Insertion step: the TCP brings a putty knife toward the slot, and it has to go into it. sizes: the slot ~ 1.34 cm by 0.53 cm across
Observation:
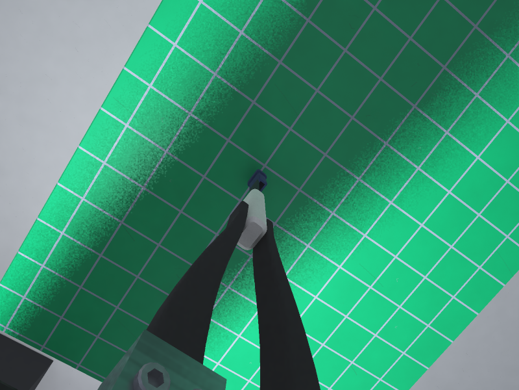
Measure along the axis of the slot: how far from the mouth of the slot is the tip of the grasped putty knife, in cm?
Hard to tell from nearly end-on: probably 0 to 2.3 cm. A look from the side would settle it.
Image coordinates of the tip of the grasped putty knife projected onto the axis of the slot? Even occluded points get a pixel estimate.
(258, 189)
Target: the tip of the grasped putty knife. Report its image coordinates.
(254, 183)
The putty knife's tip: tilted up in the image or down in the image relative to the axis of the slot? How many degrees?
Down, 1°
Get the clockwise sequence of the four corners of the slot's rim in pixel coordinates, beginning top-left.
(260, 181), (264, 184), (256, 195), (251, 192)
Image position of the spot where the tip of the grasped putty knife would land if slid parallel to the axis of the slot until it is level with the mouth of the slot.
(254, 182)
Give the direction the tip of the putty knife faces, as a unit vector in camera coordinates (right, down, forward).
[0.00, -0.20, 0.98]
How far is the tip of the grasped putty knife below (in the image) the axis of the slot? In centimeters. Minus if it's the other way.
-0.6
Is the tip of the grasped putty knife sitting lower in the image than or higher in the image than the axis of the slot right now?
Higher
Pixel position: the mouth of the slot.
(258, 188)
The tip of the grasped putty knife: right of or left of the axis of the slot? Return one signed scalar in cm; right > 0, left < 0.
-0.4
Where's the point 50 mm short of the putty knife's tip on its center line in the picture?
(253, 194)
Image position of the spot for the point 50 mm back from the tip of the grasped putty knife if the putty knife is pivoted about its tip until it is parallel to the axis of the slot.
(255, 195)
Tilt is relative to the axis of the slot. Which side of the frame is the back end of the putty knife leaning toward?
Left
